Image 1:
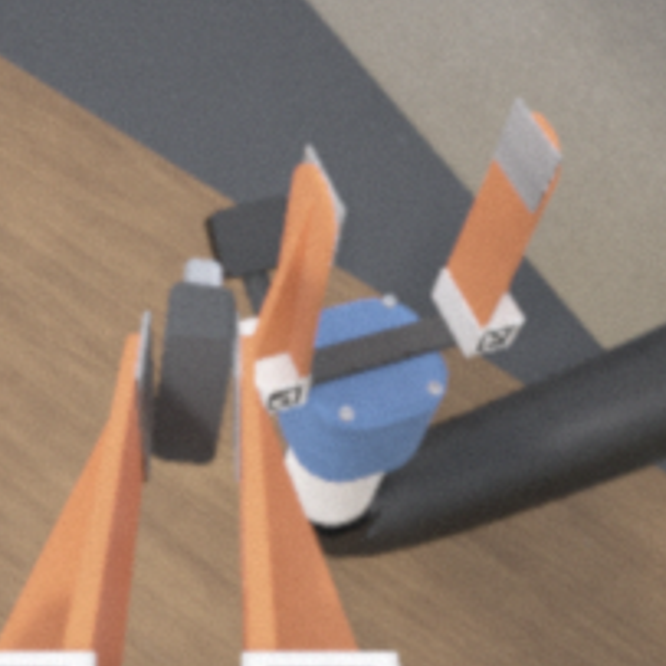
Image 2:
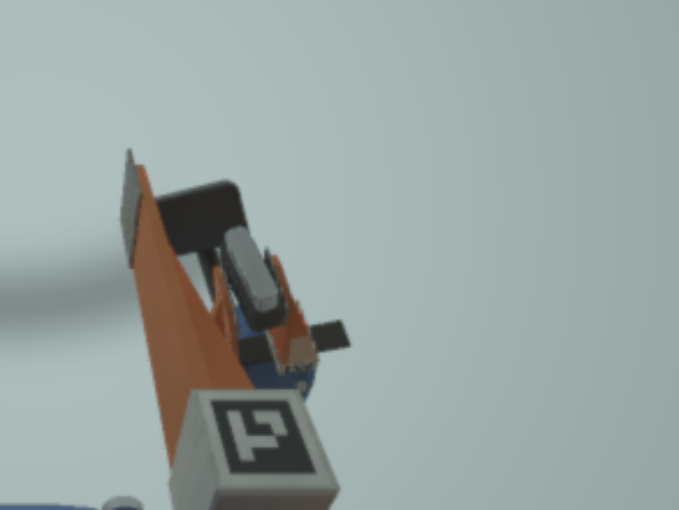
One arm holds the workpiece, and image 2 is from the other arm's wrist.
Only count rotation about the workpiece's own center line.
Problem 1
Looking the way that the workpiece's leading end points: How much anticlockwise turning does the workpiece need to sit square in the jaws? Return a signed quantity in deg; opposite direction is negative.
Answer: 8
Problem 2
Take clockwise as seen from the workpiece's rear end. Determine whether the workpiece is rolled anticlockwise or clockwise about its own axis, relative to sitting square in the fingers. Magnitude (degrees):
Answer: clockwise, 8 degrees
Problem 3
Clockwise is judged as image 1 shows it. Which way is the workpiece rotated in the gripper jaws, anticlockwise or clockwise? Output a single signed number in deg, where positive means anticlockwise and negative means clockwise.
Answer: -8
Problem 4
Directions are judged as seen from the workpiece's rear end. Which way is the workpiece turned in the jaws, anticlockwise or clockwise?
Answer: clockwise
